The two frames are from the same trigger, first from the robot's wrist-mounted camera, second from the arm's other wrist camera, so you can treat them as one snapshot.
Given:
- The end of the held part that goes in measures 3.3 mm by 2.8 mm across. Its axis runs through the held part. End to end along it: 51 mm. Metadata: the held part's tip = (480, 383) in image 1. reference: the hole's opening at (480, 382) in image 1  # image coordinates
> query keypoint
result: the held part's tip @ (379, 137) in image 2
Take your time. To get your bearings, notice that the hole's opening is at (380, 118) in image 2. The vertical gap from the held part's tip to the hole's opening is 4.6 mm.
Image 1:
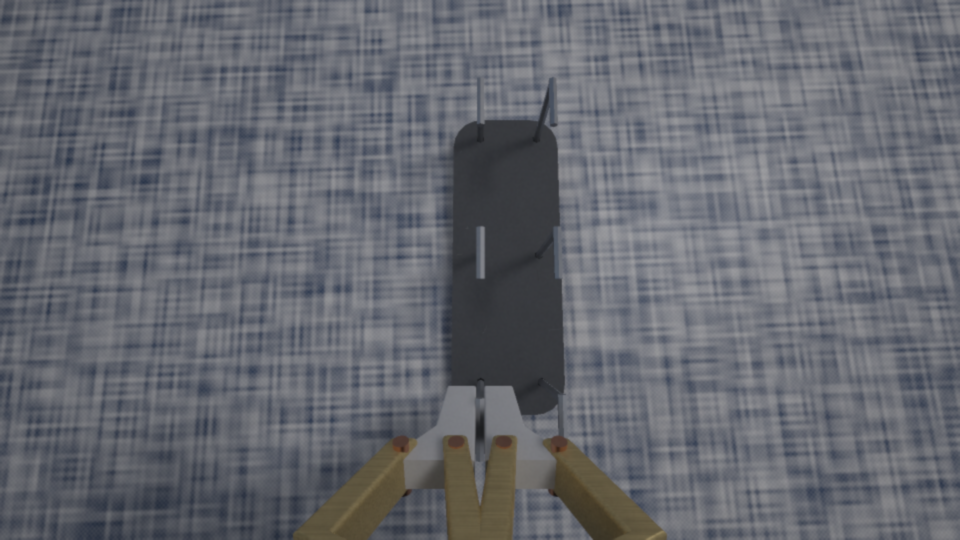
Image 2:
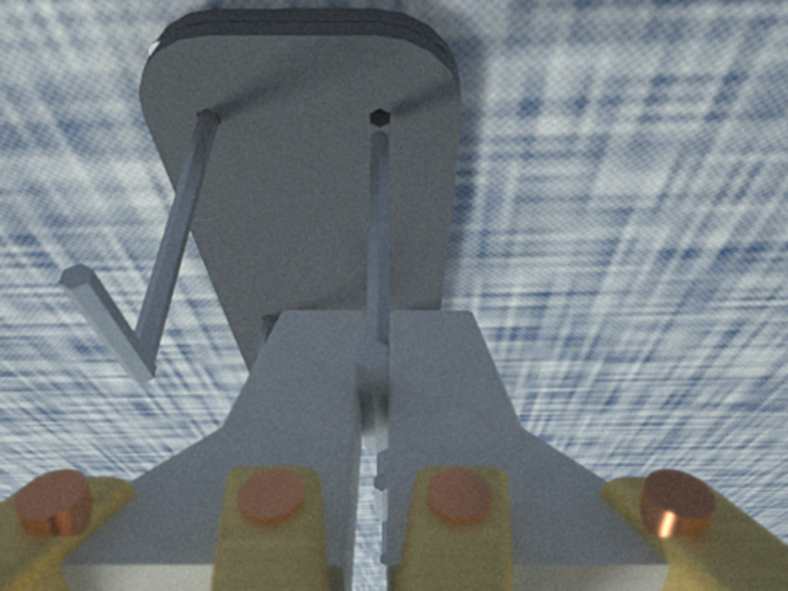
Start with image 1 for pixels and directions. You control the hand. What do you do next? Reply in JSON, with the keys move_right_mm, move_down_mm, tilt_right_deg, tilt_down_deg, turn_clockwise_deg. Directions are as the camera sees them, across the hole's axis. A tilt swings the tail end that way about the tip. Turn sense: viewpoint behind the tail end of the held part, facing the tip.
{"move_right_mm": 0.0, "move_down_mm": 0.1, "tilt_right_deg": 0, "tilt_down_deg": 0, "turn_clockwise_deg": 0}
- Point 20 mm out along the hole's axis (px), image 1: (480, 388)
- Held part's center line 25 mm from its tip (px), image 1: (480, 391)
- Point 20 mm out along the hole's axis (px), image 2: (378, 207)
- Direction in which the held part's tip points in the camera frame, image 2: [-0.01, -0.81, 0.58]
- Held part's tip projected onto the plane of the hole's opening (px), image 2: (380, 118)
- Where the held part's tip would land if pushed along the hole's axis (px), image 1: (480, 382)
